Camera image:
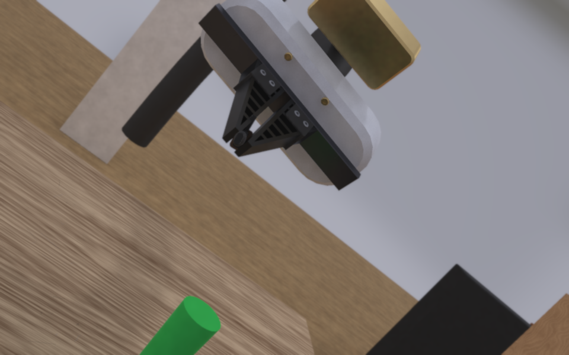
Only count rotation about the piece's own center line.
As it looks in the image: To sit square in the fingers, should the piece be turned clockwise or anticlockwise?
Clockwise
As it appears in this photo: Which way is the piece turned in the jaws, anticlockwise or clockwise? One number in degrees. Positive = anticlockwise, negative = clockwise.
18
